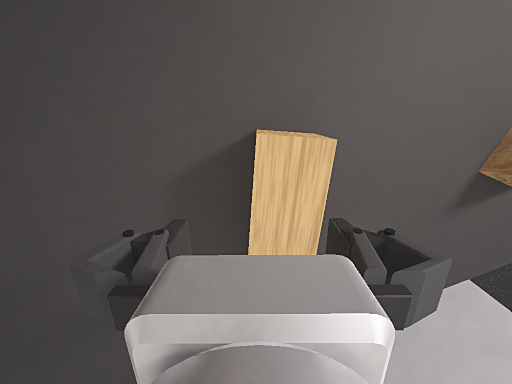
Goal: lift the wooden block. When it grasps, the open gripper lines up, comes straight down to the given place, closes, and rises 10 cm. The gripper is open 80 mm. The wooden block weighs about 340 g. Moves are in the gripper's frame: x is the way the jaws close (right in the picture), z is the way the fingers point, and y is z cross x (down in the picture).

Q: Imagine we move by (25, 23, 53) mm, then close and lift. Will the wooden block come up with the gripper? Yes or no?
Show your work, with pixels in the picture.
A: Open fingertips: (240, 228) and (335, 227)
Their height above the table: 59 mm
Way in: clear.
The fingers overlap it by 5 mm from their tips.
Width at the pads: 58 mm
Once gripped, the pads press on it head-on.
Weight: about 340 g
Center of mass: (281, 214), 1 mm horizontally from the middle of where it's gripped
The pads can hold that.
Answer: Yes
